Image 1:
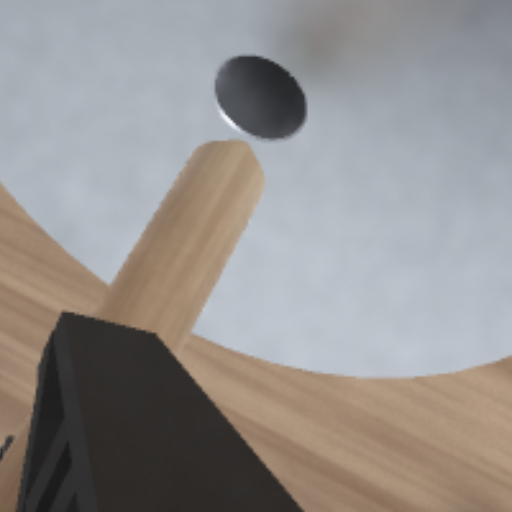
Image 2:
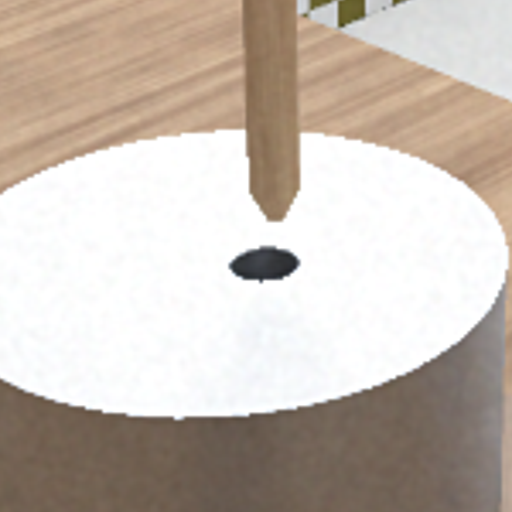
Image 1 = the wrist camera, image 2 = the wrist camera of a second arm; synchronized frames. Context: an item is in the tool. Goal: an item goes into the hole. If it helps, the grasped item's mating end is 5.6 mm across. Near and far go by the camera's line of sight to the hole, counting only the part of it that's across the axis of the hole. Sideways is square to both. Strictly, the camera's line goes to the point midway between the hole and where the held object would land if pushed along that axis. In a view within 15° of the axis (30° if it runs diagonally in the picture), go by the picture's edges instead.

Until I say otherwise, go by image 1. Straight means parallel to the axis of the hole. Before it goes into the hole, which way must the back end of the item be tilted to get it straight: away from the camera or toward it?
The back end must be tilted 7° away from the camera.
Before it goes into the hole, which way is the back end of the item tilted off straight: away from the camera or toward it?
The back end is tilted 7° toward the camera.
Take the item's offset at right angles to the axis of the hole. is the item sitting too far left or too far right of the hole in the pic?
too far right
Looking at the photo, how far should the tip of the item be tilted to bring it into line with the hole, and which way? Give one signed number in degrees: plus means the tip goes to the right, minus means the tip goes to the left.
3°
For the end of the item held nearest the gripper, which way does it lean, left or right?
right
